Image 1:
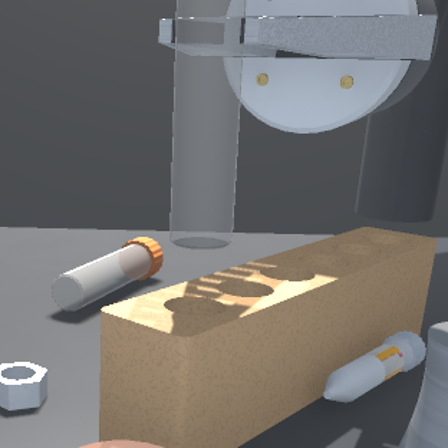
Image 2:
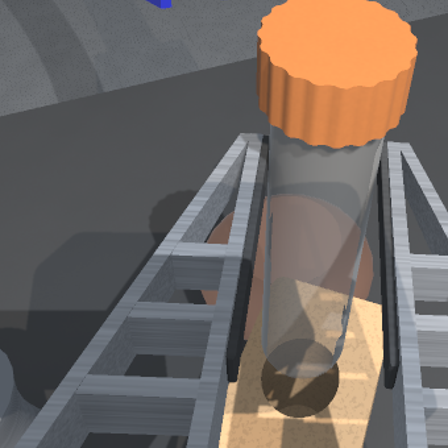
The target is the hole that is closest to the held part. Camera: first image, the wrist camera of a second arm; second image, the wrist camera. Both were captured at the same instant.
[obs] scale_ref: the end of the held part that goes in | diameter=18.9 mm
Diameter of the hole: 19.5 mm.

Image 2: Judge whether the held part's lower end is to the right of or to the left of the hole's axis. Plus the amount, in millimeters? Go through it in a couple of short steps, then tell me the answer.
Tip at [302, 338], hole at [300, 376]
Gap along the axis ≈ 19.9 mm
Pushed straight in, it lands at [300, 380]
Its miss has a component of 0.2 px to the left
Scale that way ≈ 4.03 px/mm
Offset = 0.2 / 4.03 = 0.0 mm
=> 0.0 mm
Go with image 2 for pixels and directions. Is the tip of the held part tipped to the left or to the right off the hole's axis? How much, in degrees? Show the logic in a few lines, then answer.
Tip at [302, 338]
50 mm back along its center line: [319, 195]
If it were straight, that would be at [312, 195]
The difference has a component of 7.0 px to the right
At about 5.53 px/mm, that's 7.0 / 5.53 = 1.3 mm
Its top leans asin(1.3 / 50) = 1° that way, so its tip points to the left
=> Left, 1°
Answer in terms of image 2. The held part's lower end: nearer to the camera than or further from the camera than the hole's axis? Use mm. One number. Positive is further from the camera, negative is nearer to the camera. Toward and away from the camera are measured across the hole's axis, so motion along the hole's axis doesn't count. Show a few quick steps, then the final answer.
Image 2: tip at [302, 338], hole at [300, 376]
Image 1: tip at [200, 243], hole at [195, 306]
Let g be the gap along the axis, d the offset away from image 2's camera, and s the offset to the right in image 2
s ≈ 0.0 mm
In image 2 it looks 7.6 mm out along the axis: 0.43 g + 0.9 d = 7.6
In image 1 it looks 19.2 mm out along the axis: 0.95 g - 0.29 d + 0.11 s = 19.2
Solving: g = 19.9 mm, d = -1.1 mm
=> -1.1
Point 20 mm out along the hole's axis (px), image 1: [199, 243]
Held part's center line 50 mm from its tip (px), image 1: [208, 67]
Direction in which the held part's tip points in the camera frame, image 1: [0.01, 0.94, 0.34]
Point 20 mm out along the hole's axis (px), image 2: [303, 334]
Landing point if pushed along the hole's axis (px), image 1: [196, 305]
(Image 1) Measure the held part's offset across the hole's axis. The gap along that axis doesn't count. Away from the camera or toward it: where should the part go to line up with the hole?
Toward it
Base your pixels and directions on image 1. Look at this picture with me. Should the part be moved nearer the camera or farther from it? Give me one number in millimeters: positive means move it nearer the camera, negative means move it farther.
+1.0 mm
